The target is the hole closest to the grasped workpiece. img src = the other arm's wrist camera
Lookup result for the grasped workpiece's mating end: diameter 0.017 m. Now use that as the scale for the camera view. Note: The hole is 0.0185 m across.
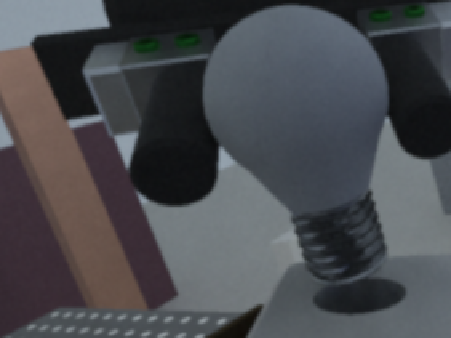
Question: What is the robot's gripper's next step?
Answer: Swing the grasped workpiece's rear end 11.7° right and 9.9° away from the camera, pivoting on its leading end. Shift the grasped workpiece 2 mm right and 6 mm toward the camera. Then push it straight in.
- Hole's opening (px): [360, 294]
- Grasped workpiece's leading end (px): [349, 264]
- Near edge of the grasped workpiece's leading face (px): [351, 283]
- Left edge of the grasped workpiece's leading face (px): [312, 274]
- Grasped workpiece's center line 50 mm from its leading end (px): [278, 26]
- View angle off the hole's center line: 67.6°
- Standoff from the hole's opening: 4 mm
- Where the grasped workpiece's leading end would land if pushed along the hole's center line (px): [350, 285]
